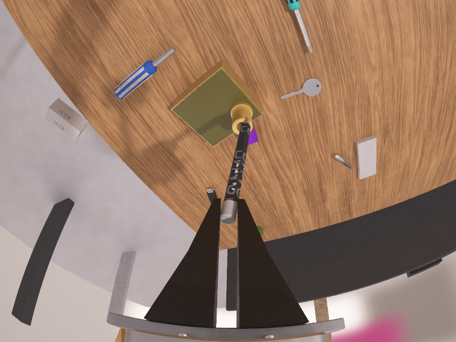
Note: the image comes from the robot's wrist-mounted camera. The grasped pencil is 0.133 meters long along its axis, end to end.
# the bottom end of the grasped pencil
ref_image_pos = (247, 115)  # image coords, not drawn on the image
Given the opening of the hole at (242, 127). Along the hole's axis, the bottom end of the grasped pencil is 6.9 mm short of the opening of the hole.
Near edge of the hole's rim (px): (242, 122)
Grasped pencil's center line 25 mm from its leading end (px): (245, 127)
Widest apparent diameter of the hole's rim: 12 px
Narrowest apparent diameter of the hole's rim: 10 px
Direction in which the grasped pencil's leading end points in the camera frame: [0.16, -0.67, 0.73]
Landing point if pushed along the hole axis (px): (247, 112)
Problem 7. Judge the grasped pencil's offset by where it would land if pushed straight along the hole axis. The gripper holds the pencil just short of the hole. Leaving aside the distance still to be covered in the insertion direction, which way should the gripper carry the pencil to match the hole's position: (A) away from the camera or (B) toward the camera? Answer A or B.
A
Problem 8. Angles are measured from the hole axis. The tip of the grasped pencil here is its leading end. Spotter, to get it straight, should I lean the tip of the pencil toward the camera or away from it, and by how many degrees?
Toward the camera, 3°
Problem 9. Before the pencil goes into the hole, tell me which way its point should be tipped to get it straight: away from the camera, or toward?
Toward
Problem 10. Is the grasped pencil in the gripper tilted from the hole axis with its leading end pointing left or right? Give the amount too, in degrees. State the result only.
Right, 8°
